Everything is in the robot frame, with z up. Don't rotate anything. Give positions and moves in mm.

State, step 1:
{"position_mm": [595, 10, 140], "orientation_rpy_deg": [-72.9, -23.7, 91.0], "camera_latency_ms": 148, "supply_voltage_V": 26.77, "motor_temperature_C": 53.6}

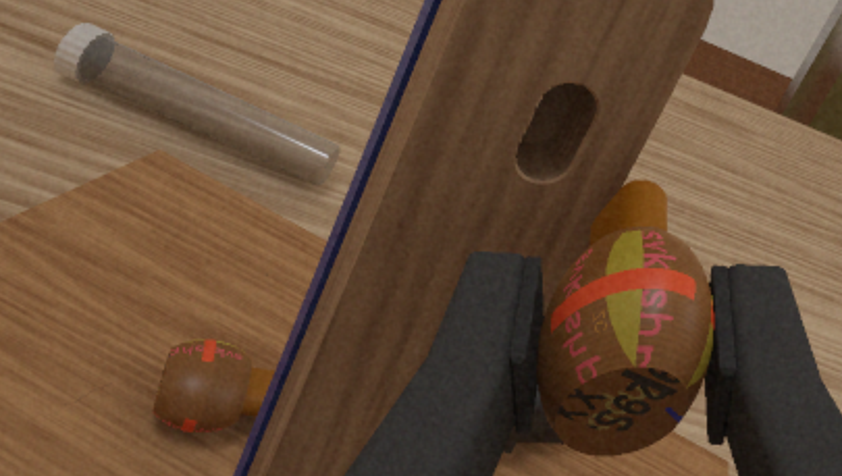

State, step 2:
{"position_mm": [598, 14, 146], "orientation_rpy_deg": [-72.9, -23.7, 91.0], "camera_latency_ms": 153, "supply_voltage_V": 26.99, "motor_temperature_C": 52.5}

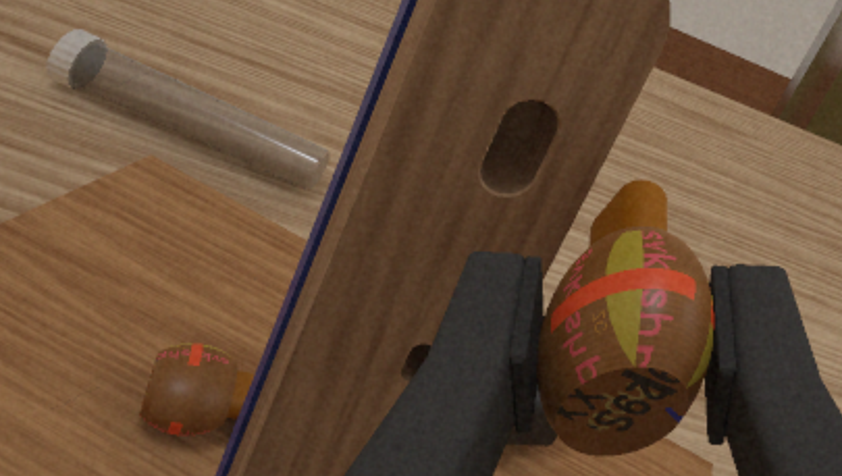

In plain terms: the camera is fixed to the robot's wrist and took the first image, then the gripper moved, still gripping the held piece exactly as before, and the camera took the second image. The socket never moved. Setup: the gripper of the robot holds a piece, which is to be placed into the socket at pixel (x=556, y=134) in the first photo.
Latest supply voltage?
26.99 V
